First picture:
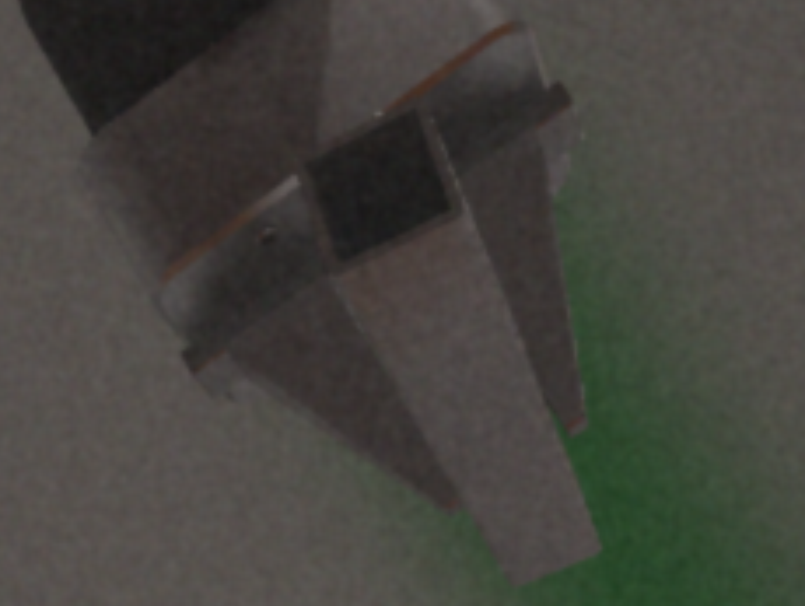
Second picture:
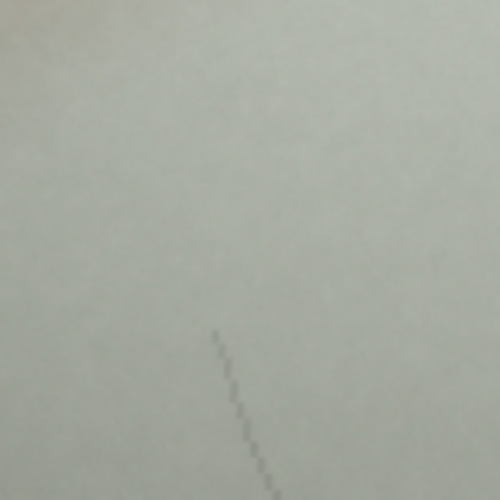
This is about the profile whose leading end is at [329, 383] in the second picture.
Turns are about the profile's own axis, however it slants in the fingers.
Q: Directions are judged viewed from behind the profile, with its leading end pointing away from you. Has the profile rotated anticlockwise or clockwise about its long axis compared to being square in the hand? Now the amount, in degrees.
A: anticlockwise, 11 degrees

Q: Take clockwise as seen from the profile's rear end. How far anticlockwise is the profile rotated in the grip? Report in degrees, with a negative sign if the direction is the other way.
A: 11
